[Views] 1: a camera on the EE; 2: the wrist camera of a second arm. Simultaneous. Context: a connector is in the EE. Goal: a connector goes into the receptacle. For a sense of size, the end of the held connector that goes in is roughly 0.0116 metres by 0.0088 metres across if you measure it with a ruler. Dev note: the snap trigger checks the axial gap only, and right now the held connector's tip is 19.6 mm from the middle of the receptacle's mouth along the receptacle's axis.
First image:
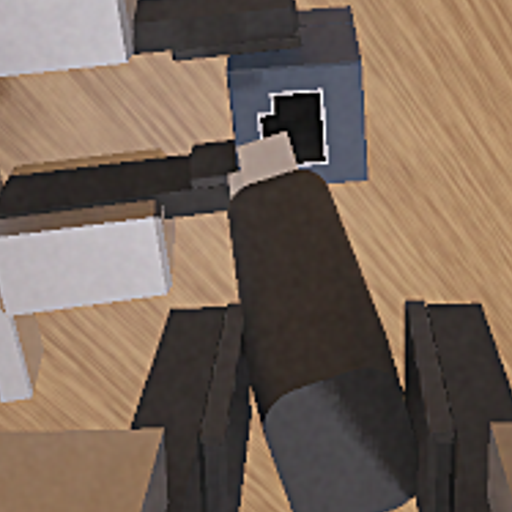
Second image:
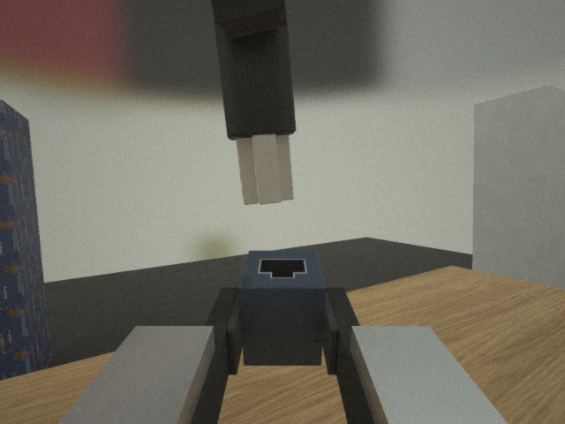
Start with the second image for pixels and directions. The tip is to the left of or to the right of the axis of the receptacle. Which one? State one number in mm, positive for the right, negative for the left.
-3.7
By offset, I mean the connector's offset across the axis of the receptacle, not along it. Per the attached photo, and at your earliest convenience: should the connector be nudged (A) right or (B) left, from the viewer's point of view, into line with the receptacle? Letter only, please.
A
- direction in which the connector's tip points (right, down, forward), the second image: [0.09, 0.98, 0.19]
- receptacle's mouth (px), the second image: [282, 266]
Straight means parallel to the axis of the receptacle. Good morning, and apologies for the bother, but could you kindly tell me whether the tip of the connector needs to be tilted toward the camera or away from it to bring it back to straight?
Away
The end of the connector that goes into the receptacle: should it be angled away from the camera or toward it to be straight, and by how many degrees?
Away from the camera, 7.8°
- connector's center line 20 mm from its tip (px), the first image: [294, 255]
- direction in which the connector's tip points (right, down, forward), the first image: [-0.19, -0.30, 0.94]
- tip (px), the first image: [273, 177]
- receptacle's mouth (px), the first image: [299, 129]
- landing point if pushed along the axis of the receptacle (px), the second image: [268, 272]
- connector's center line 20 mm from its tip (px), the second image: [259, 114]
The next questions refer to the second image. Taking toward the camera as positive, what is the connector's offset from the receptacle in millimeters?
3.3 mm
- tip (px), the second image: [267, 200]
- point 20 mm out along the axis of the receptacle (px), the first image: [301, 200]
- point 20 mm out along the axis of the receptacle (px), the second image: [282, 195]
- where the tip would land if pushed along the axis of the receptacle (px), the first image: [275, 109]
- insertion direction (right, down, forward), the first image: [-0.06, -0.39, 0.92]
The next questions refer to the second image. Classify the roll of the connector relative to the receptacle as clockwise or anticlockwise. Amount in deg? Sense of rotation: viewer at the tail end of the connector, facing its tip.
anticlockwise, 10.7°
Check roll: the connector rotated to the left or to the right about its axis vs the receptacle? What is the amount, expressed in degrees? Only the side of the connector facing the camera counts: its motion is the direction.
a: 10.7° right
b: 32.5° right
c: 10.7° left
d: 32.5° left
a
